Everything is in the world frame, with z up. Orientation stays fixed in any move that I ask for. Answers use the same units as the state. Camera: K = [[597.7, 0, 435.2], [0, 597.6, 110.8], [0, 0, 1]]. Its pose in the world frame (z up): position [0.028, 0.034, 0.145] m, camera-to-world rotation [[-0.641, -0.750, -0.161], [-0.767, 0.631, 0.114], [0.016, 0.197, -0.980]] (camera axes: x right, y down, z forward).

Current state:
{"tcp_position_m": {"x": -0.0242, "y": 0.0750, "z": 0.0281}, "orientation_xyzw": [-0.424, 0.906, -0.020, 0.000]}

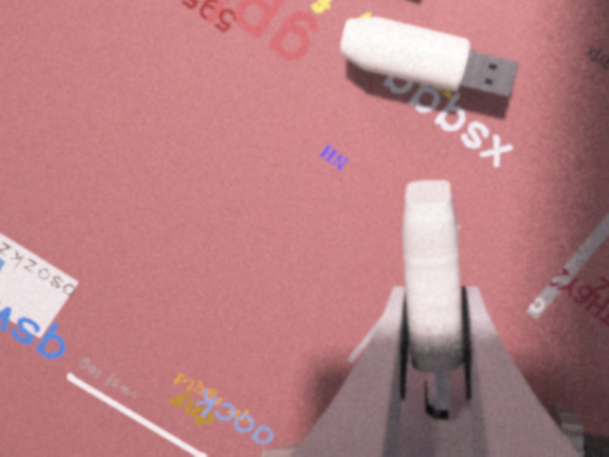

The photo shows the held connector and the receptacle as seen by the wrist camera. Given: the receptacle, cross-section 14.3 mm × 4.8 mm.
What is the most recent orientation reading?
[-0.424, 0.906, -0.020, 0.000]
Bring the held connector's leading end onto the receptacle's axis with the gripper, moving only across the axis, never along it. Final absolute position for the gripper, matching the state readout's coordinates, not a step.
{"x": -0.0238, "y": 0.0754, "z": 0.0254}
